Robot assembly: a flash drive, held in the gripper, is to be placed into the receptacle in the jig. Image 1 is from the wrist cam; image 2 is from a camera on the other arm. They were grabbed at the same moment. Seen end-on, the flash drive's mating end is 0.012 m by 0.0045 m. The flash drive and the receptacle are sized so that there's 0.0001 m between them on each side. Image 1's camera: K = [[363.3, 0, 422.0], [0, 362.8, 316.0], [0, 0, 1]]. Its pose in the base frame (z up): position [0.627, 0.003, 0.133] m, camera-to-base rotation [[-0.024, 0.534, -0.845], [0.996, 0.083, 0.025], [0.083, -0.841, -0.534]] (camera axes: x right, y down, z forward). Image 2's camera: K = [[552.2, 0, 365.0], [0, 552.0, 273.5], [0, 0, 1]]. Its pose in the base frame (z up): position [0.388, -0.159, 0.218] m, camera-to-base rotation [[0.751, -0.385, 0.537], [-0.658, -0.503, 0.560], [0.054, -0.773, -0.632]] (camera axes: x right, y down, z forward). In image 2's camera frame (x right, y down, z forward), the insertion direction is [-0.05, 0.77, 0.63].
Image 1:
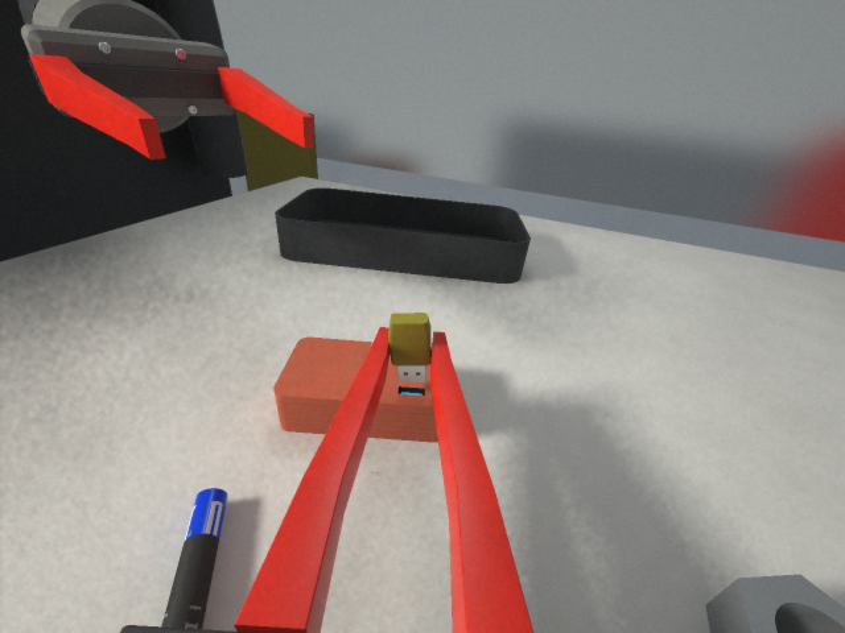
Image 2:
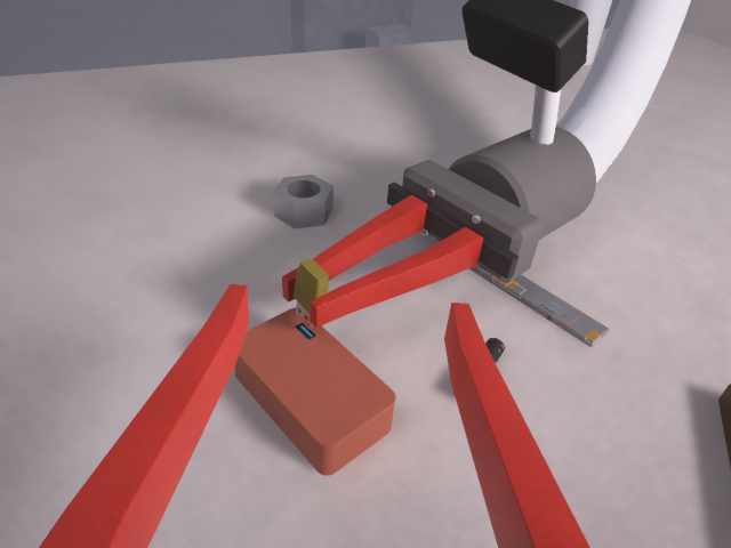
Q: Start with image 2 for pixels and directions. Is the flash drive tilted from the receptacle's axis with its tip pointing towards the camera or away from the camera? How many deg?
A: 2° away

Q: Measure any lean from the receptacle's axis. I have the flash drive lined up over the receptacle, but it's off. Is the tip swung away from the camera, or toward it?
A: Away from the camera.

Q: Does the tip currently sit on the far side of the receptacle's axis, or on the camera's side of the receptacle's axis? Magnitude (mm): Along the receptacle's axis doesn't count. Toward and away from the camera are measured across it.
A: 0.0 mm

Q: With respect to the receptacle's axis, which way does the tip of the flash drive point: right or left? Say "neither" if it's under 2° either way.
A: Left

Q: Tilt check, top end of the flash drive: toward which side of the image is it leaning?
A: Right

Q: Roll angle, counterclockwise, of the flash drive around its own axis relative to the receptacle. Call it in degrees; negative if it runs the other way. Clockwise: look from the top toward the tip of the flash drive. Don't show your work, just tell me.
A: 0
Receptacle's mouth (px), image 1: [411, 391]
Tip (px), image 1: [412, 378]
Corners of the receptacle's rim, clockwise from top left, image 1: [398, 386], [425, 388], [425, 396], [397, 393]
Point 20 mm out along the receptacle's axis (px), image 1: [414, 357]
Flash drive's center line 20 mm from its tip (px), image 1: [410, 345]
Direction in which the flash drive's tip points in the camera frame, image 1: [0.03, 0.79, 0.61]
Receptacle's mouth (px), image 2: [305, 331]
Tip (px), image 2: [305, 320]
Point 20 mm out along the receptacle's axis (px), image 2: [304, 302]
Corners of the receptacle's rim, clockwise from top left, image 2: [294, 326], [302, 322], [316, 335], [308, 340]
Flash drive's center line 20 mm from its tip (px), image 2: [310, 291]
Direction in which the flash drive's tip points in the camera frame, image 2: [-0.20, 0.75, 0.63]
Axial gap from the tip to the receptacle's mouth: 7.5 mm
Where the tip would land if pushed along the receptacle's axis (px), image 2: [305, 331]
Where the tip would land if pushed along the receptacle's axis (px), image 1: [411, 391]
